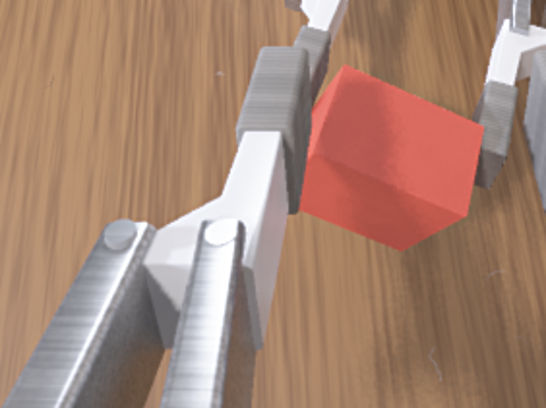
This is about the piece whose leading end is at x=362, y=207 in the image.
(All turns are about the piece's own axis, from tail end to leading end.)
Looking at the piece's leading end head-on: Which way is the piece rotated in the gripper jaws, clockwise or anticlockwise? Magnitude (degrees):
16° clockwise

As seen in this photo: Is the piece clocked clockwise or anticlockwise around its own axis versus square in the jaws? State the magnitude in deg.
16° clockwise

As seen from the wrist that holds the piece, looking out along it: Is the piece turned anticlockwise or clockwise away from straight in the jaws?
Anticlockwise
